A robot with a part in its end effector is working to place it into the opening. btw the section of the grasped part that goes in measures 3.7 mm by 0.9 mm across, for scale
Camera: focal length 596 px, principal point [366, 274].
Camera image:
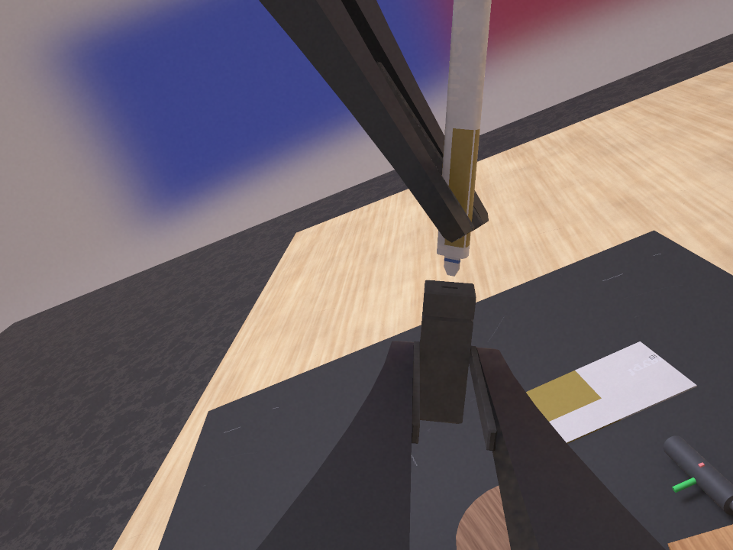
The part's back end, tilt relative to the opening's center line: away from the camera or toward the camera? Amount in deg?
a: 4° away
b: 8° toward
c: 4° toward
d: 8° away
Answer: c

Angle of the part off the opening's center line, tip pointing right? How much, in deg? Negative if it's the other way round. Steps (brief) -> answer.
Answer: Tip at [451, 275]
50 mm back along its center line: [469, 33]
If it were straight, that would be at [474, 34]
The difference has a component of 4.2 px left
At about 5.21 px/mm, that's 4.2 / 5.21 = 0.8 mm
Its back end leans asin(0.8 / 50) = 1° that way, so its tip points right
=> +1

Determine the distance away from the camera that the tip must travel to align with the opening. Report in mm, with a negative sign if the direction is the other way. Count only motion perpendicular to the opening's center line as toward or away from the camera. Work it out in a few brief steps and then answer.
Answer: Tip at [451, 275], opening at [449, 287]
Gap along the axis ≈ 6.4 mm
Pushed straight in, it lands at [448, 302]
Its miss has a component of 15.3 px toward the camera
Scale that way ≈ 1.43 px/mm
Offset = 15.3 / 1.43 = 10.7 mm
=> +10.7
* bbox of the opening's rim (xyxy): [441, 286, 458, 288]
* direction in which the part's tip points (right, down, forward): [-0.02, 0.93, 0.37]
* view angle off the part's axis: 69°
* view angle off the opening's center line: 71°
